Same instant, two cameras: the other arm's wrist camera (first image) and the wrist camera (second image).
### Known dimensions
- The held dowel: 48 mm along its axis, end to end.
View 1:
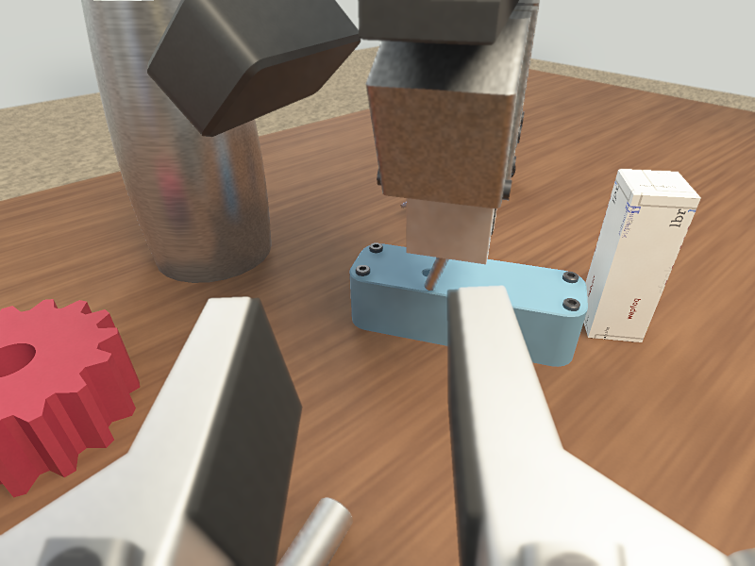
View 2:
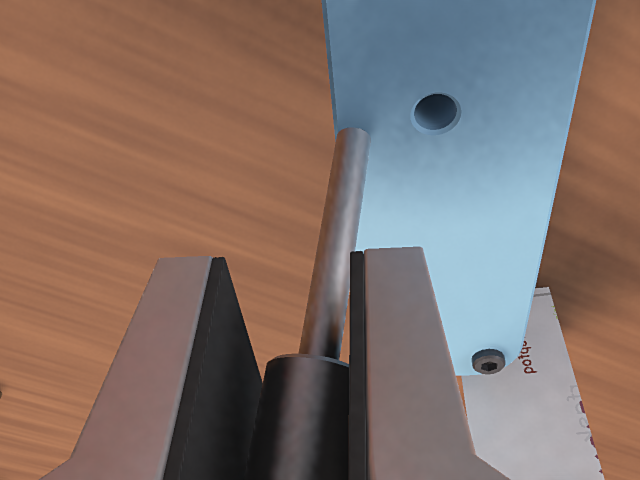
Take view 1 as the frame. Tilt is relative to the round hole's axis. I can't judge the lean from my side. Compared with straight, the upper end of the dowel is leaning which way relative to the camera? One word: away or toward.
toward

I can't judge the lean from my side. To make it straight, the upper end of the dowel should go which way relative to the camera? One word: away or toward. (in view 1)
away

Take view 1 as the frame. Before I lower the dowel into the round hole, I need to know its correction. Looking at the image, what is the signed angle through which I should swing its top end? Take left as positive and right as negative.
15°

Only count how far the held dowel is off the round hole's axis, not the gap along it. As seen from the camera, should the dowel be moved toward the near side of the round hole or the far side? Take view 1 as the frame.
far
